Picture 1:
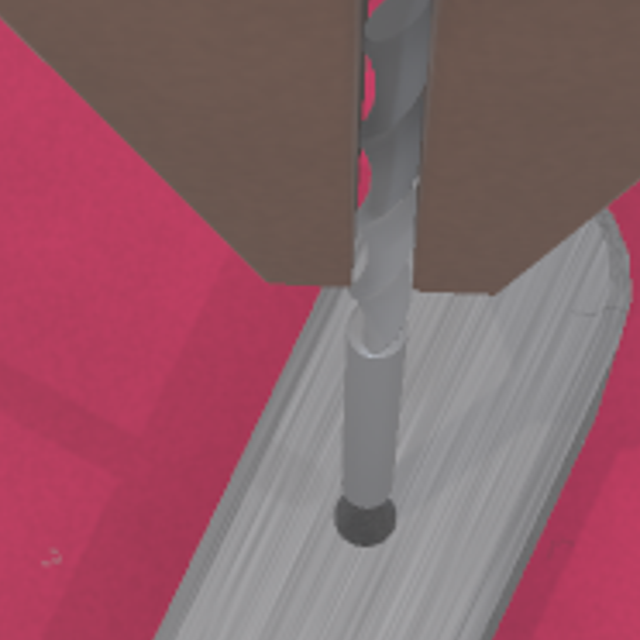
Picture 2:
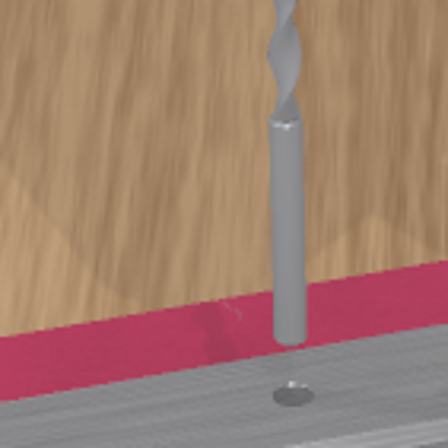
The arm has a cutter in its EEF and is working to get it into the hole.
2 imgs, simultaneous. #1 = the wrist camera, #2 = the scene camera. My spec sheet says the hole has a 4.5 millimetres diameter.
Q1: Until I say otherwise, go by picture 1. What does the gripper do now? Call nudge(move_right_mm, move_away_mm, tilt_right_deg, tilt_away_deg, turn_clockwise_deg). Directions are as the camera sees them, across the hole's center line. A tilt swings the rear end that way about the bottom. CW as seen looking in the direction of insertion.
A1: nudge(0.0, 0.3, 0, 1, 0)
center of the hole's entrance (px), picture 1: x=365, y=516
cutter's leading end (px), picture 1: x=367, y=485
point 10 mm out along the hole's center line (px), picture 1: x=367, y=467
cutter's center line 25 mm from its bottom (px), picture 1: x=376, y=343
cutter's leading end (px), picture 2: x=290, y=339
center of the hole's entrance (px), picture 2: x=293, y=395
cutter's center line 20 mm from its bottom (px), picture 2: x=287, y=178
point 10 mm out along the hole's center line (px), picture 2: x=292, y=316
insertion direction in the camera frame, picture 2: [-0.04, 0.78, 0.63]
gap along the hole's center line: 0.007 m
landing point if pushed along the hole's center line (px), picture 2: x=291, y=396
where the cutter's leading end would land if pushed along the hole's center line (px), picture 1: x=365, y=519

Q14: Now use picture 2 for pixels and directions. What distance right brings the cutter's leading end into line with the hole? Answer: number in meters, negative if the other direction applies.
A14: 0.000
